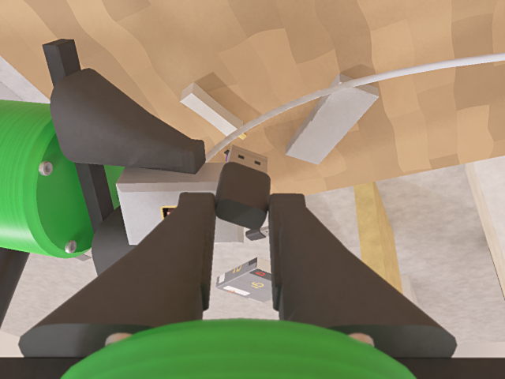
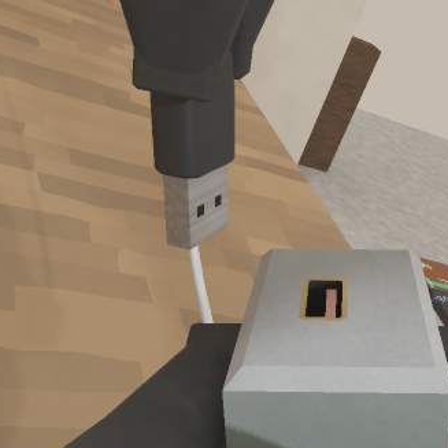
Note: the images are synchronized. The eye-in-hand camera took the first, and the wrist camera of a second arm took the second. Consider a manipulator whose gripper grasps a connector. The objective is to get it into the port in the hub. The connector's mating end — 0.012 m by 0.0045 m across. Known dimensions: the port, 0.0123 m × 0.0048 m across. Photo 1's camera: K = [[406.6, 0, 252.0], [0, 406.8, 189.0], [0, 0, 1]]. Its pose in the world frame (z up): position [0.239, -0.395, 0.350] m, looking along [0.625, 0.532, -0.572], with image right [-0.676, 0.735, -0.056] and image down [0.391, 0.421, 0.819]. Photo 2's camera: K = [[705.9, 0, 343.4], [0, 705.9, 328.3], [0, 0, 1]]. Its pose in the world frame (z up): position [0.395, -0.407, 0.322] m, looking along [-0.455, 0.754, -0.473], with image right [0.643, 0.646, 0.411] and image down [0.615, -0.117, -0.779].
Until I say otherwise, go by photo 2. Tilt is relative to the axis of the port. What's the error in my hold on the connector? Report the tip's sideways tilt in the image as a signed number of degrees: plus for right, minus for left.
-3°
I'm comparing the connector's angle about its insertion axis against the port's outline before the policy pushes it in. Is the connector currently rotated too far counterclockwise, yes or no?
No.
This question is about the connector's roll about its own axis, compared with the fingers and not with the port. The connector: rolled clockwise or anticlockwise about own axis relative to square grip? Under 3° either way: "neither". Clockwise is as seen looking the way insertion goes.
clockwise
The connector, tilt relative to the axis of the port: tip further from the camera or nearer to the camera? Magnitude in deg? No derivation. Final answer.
further, 4°
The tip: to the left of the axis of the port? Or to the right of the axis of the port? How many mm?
left, 18.4 mm
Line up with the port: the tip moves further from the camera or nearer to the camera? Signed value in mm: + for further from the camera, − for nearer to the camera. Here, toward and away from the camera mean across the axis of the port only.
-26.1
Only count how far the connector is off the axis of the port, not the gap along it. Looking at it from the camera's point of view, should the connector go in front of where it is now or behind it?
front
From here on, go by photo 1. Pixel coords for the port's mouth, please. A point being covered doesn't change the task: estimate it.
[180, 213]
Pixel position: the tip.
[247, 156]
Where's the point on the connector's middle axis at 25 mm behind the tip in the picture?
[242, 204]
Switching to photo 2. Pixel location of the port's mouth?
[324, 298]
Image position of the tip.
[198, 235]
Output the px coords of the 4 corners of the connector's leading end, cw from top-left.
[166, 244], [206, 221], [228, 226], [190, 251]
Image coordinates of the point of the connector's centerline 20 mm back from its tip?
[194, 113]
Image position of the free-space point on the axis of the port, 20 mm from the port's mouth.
[324, 151]
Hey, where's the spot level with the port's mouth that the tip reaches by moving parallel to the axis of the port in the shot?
[198, 238]
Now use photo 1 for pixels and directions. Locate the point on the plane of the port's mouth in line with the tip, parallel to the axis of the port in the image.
[247, 155]
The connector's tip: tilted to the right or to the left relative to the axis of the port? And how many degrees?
right, 3°
